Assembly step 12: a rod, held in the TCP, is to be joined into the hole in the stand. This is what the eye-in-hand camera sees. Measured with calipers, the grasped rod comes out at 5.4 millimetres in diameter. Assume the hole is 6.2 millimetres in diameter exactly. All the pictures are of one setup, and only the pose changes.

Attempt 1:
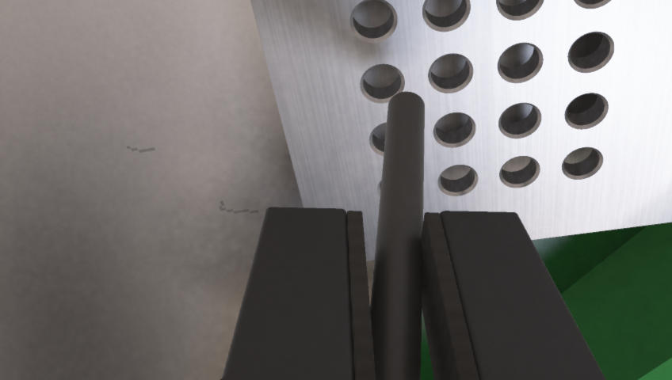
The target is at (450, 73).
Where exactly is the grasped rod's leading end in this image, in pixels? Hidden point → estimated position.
(406, 104)
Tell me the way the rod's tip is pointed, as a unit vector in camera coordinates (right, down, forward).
[0.10, -0.65, 0.76]
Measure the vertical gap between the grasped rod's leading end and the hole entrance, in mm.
9 mm

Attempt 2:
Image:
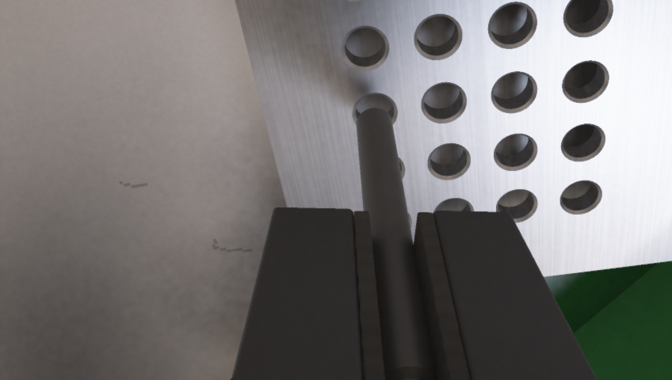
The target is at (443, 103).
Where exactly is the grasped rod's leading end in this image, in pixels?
(373, 121)
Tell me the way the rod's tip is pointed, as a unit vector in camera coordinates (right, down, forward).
[-0.02, -0.57, 0.82]
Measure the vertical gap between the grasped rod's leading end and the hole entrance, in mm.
5 mm

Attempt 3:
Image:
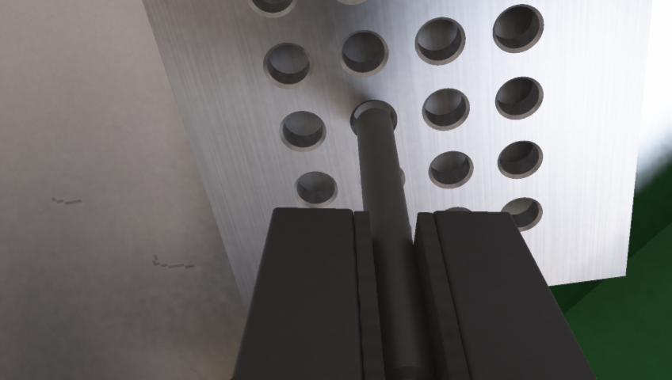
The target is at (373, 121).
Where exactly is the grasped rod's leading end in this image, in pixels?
(373, 121)
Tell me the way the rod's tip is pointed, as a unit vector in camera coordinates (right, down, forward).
[-0.02, -0.57, 0.82]
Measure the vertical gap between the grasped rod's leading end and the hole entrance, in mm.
0 mm

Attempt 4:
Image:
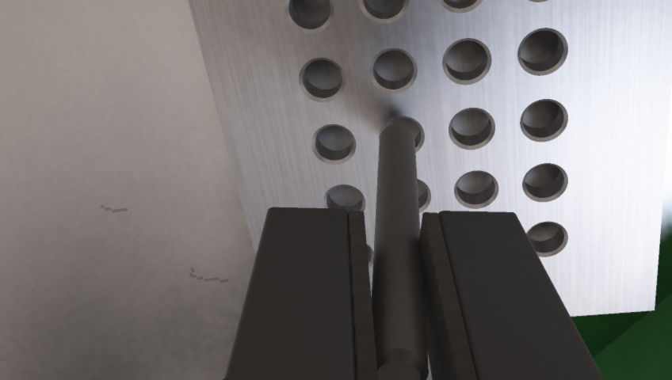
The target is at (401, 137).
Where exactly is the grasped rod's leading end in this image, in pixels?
(397, 138)
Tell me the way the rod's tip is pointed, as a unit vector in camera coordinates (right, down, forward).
[0.07, -0.49, 0.87]
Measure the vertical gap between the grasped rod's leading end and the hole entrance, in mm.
3 mm
